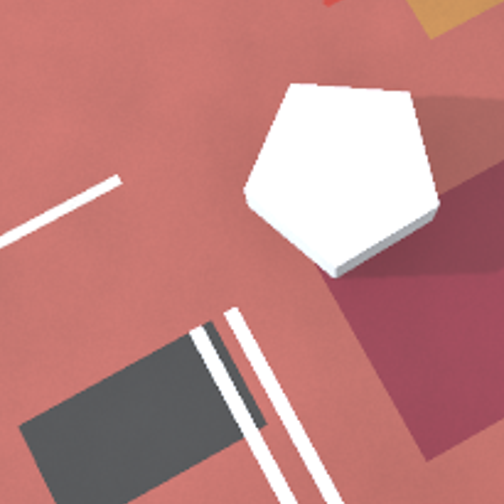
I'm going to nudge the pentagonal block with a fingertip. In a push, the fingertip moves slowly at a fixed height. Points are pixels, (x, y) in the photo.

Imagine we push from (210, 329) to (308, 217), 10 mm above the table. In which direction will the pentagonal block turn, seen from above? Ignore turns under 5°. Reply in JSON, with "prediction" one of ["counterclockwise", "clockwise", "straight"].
{"prediction": "straight"}
